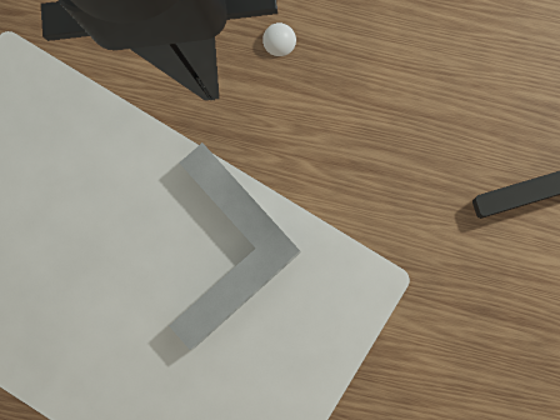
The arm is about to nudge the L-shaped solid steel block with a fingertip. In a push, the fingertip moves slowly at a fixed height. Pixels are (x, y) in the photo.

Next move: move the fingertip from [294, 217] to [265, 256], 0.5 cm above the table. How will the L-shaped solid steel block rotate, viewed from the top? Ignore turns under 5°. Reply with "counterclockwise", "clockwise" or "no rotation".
clockwise

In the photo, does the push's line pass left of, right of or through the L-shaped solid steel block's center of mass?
Right of it

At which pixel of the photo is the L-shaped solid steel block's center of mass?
[233, 246]

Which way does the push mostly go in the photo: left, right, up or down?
down
